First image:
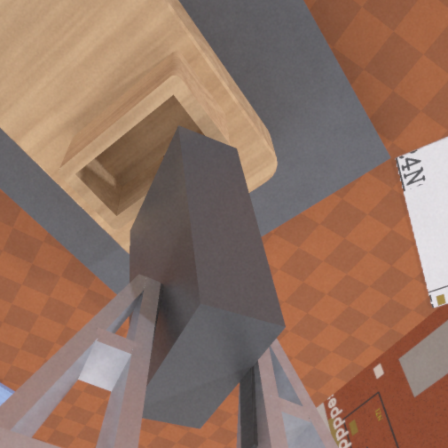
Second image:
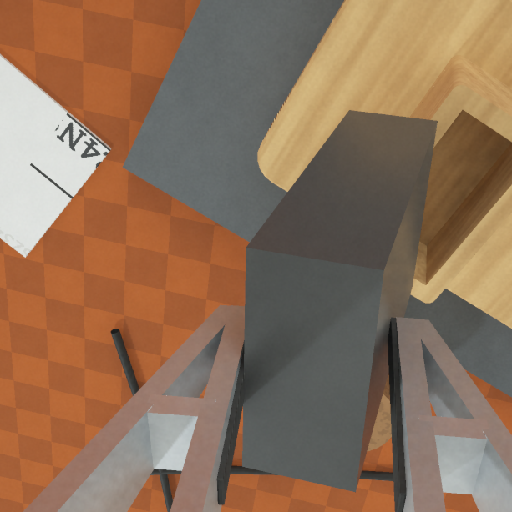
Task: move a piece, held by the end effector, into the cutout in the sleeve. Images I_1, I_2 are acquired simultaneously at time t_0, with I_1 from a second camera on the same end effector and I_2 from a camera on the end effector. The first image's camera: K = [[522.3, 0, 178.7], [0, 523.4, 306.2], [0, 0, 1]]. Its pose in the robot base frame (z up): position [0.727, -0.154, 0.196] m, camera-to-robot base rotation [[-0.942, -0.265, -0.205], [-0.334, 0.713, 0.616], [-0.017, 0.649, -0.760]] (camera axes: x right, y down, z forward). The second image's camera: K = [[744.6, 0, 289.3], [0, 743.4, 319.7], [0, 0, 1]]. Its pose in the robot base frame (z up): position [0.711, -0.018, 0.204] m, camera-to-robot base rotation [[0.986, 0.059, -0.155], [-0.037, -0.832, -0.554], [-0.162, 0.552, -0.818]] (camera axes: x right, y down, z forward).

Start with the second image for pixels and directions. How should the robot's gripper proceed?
Tilt the piece's rear end 5.8° right and 3.2° away from the camera, pivoting on its leading end. Twist it 28.0° clockwise, as seen from its rear end. Move the piece 12.7 mm right and 2.6 mm away from the camera. Then push it straight in.
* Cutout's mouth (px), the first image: (142,160)
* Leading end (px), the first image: (180,192)
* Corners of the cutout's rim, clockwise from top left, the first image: (75,174), (173,94), (213,146), (116,216)
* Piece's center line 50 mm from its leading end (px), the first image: (194,317)
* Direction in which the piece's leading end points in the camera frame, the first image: [-0.06, -0.71, 0.70]
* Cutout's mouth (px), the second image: (442,203)
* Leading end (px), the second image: (382,202)
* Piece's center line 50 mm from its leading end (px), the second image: (330,321)
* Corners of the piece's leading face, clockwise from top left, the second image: (349,110), (437,120), (412,286), (334,273)
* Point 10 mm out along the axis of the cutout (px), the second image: (443,224)
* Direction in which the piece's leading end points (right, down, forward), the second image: [0.26, -0.50, 0.83]
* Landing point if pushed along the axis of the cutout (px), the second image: (384,190)
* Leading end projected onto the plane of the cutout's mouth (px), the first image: (180,181)

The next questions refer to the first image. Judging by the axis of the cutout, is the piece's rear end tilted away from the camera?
Yes

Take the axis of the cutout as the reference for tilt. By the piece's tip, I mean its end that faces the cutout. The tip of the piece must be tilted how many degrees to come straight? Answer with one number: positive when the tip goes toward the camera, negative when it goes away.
-4.5°
